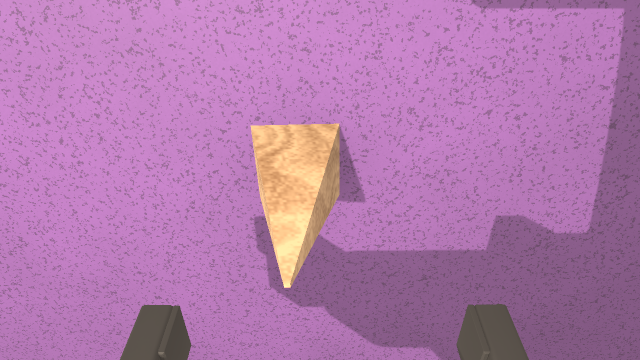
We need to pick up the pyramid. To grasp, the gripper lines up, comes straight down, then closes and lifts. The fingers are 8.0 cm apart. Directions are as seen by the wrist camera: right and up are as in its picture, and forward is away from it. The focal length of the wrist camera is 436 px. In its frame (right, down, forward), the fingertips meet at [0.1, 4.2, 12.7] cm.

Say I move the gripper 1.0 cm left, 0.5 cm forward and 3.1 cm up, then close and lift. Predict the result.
It's held firmly, and lifts cleanly.

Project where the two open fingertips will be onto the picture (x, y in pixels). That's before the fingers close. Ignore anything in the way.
[157, 217] and [421, 216]

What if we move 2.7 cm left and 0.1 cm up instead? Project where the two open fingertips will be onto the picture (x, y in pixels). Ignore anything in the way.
[94, 323] and [369, 323]

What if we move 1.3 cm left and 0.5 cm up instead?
[140, 308] and [415, 307]

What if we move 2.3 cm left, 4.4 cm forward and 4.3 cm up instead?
[161, 178] and [366, 177]

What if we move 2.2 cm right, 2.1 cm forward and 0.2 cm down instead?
[269, 310] and [505, 309]

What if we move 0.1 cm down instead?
[184, 329] and [459, 328]

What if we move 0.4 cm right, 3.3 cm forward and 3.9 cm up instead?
[223, 189] and [442, 188]
